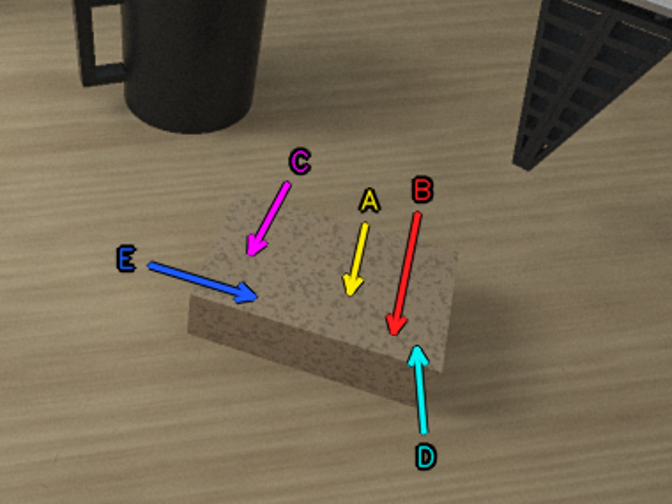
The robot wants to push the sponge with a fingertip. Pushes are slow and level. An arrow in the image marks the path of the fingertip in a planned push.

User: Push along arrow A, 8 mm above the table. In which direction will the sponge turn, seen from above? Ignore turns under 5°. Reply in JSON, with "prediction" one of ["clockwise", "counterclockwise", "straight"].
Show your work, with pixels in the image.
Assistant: The push goes from [365, 225] to [350, 292].
In the image, it goes mostly down.
The center of mass is at [321, 293]. Projected to the push's height, it's at [318, 302].
The push's line passes right of the center of mass.
Pushing down, right of the center of mass, turns it clockwise.
Answer: {"prediction": "clockwise"}
